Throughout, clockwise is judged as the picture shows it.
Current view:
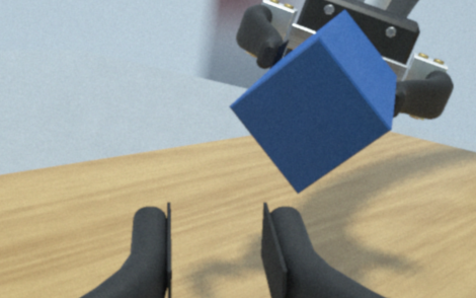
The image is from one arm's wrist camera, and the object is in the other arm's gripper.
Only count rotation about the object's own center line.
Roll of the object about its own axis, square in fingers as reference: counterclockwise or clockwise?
clockwise

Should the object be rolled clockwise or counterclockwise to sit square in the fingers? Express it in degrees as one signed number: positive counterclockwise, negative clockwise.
31

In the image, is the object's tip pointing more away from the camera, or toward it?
toward
